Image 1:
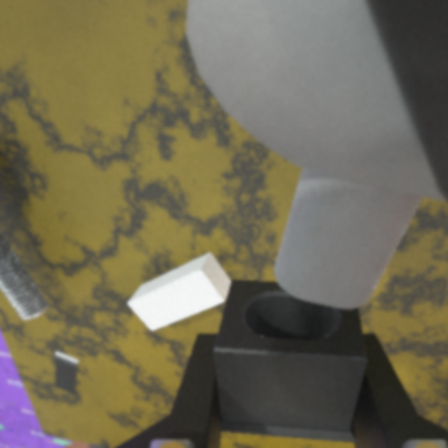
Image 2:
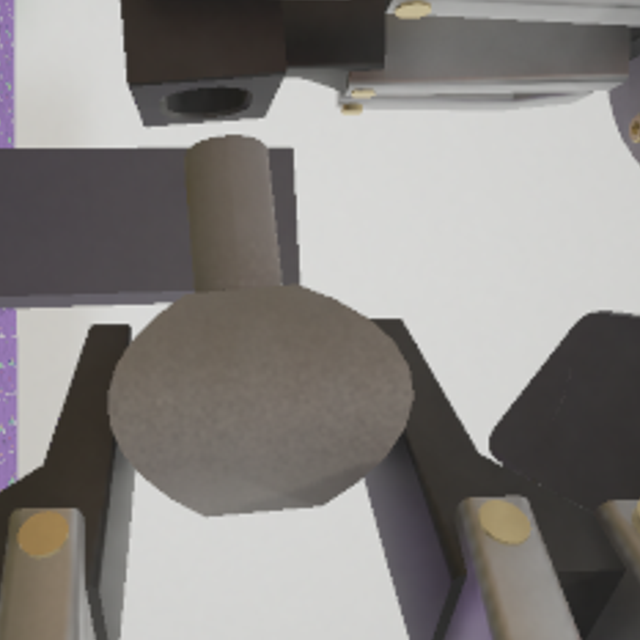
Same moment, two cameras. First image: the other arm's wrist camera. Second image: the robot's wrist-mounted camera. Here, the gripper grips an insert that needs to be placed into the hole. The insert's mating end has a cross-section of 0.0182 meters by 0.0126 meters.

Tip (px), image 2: [224, 157]
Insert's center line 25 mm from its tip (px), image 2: [240, 319]
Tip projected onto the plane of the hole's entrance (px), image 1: [316, 322]
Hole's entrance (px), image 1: [291, 313]
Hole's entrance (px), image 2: [206, 104]
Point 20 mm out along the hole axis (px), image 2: [216, 228]

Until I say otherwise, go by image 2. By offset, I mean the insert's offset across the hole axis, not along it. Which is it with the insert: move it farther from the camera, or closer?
Move it farther from the camera, 5 mm.

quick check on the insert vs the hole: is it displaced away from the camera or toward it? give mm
toward the camera, 5 mm

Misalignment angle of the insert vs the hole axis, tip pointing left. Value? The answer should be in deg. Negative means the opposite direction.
1

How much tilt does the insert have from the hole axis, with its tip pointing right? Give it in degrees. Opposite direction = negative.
-1
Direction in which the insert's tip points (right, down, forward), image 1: [-0.20, 0.72, 0.66]
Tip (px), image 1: [321, 283]
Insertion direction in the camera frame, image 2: [-0.08, -1.00, -0.01]

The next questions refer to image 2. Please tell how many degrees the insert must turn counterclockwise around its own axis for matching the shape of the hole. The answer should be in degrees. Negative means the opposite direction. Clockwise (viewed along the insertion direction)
0
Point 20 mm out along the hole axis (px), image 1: [296, 225]

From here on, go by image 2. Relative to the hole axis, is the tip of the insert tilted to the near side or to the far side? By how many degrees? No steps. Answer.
12 degrees to the far side
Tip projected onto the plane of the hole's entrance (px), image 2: [219, 95]

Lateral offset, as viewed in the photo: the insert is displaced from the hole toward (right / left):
Right
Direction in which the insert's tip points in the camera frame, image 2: [-0.09, -0.98, 0.20]
